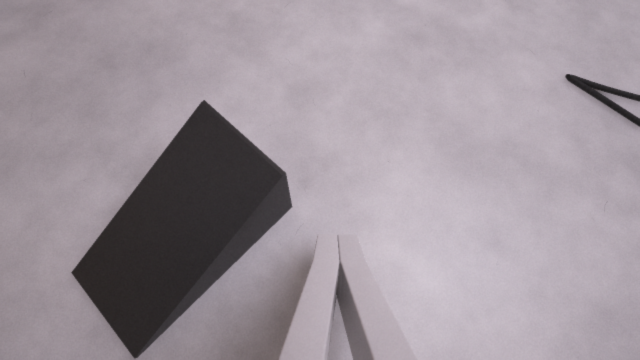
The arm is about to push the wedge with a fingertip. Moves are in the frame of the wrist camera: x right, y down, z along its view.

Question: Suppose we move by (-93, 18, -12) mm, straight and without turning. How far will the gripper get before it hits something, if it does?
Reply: About 48 mm

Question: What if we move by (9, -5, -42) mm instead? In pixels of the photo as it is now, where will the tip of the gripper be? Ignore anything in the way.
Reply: (366, 267)

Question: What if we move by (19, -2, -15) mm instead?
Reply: (379, 256)

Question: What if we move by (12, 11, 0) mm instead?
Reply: (358, 275)

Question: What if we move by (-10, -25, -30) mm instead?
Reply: (314, 209)

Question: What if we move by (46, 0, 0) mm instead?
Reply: (425, 253)

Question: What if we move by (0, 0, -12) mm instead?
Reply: (337, 259)
